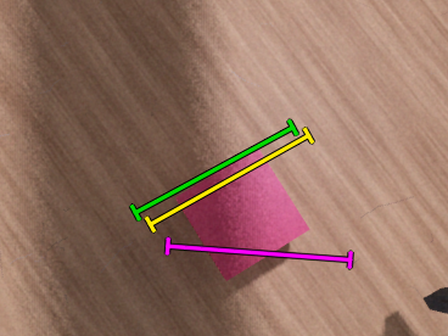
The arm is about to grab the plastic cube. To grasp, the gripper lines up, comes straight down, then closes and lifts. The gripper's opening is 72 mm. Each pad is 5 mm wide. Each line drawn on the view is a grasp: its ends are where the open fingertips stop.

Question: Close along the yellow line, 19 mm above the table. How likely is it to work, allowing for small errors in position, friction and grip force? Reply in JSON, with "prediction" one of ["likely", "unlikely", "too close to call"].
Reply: {"prediction": "likely"}
